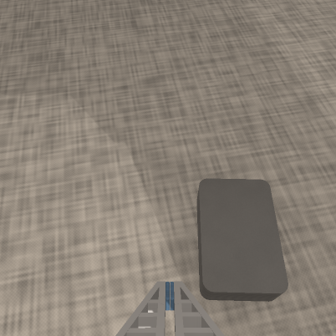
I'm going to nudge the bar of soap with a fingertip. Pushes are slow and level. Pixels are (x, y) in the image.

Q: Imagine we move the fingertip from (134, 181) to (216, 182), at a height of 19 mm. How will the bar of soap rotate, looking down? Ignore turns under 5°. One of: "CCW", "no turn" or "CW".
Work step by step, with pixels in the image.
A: In the image, it goes mostly right.
The center of mass is at (236, 236). Projected to the push's height, it's at (238, 232).
The push's line passes above the center of mass.
Pushing right, above the center of mass, turns it clockwise.
Answer: CW
